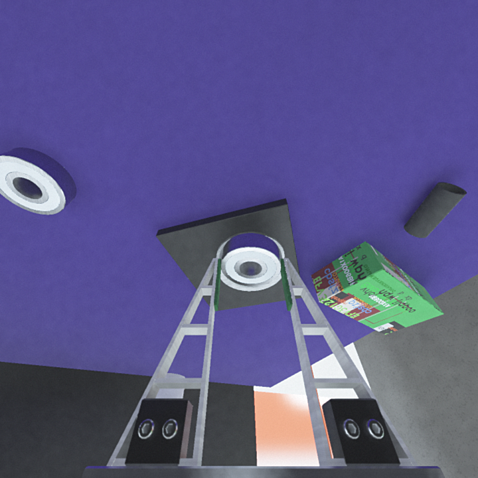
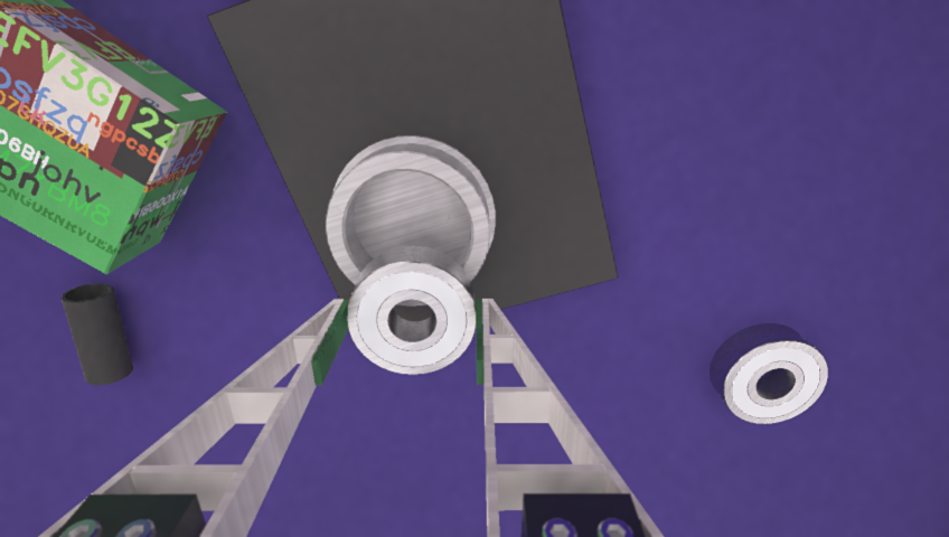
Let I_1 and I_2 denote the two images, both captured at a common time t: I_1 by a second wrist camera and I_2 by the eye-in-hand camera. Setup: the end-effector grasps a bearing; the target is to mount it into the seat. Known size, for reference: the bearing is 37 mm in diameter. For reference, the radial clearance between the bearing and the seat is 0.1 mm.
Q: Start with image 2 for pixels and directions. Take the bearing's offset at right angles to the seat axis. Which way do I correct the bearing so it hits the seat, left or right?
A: left
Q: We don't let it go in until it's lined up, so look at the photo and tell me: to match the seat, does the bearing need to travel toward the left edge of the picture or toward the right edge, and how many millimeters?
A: Toward the left edge, 7.7 mm
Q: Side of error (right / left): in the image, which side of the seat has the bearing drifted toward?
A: Right
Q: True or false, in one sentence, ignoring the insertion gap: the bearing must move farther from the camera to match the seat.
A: False, it must not move farther from the camera.
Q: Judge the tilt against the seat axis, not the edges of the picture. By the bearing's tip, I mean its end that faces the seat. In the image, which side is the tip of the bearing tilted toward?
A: Left
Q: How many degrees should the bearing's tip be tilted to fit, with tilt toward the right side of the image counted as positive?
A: 3°
